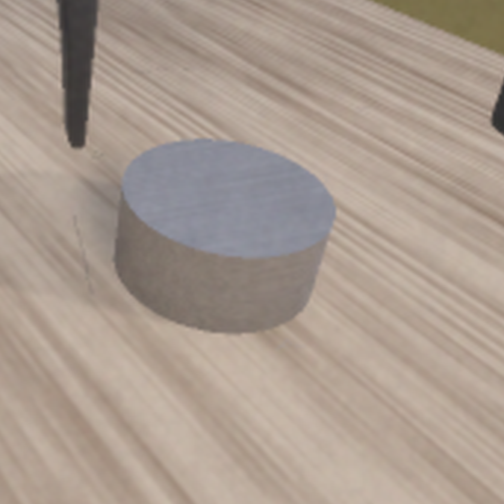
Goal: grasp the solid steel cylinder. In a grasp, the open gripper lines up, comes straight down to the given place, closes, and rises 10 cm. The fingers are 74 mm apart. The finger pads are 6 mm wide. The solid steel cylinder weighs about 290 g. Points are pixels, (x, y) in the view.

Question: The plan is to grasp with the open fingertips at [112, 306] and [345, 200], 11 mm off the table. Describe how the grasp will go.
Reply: It's held firmly, and lifts cleanly.
